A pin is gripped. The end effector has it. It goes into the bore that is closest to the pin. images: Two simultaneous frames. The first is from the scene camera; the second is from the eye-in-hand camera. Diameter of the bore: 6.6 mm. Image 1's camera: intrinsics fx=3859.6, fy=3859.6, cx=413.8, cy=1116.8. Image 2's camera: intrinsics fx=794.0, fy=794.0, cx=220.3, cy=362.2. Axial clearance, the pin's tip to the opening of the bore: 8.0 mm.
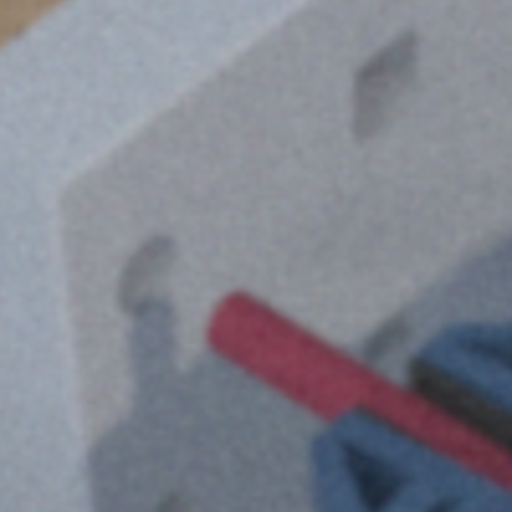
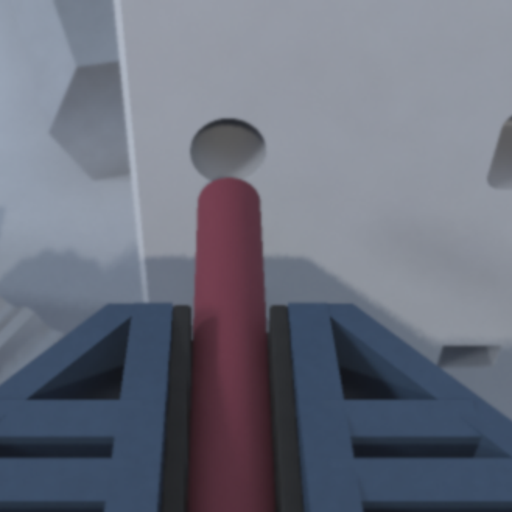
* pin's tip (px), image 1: (228, 320)
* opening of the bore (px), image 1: (147, 275)
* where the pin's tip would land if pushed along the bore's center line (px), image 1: (147, 269)
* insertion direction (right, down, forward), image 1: [-0.76, -0.54, 0.37]
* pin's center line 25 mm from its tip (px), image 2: (231, 469)
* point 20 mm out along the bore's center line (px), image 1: (352, 402)
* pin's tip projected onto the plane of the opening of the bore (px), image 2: (228, 146)
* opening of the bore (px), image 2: (228, 152)
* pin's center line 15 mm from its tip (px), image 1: (383, 417)

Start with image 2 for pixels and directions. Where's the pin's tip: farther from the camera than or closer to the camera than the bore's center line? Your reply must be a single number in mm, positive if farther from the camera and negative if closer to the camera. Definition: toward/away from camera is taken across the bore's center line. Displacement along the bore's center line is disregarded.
-1

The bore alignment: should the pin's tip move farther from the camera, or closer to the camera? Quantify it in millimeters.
farther, 1 mm
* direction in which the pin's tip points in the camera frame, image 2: [0.00, -0.75, 0.67]
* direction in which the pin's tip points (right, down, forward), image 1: [-0.76, -0.54, 0.37]
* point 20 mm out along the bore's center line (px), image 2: (230, 316)
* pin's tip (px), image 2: (229, 204)
